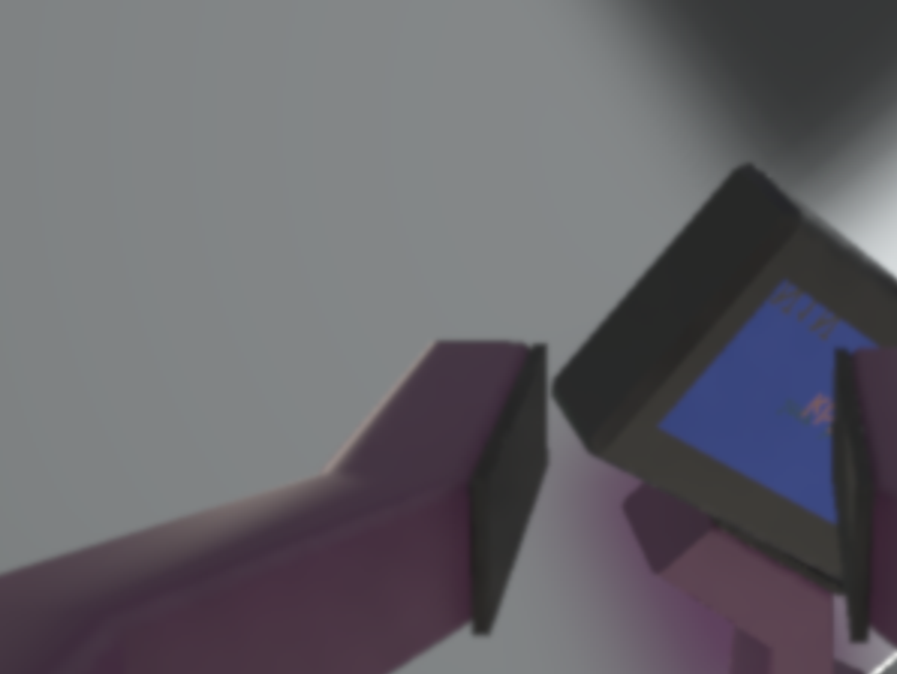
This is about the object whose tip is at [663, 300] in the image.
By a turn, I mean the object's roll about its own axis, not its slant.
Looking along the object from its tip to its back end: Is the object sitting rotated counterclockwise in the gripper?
Yes
